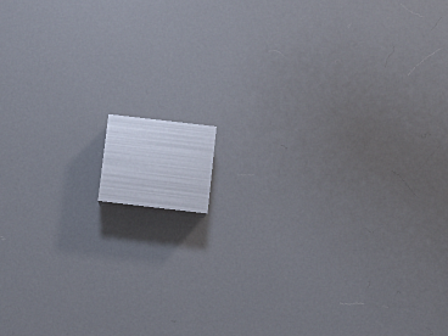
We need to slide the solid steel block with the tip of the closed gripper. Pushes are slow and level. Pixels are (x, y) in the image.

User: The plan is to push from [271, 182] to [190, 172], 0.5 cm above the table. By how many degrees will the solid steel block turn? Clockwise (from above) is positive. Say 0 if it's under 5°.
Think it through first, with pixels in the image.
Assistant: In the image, it goes mostly left.
The center of mass is at [156, 167].
The push's line passes through the center of mass.
Pushing left, through the center of mass, slides it with almost no turn.
Answer: 0
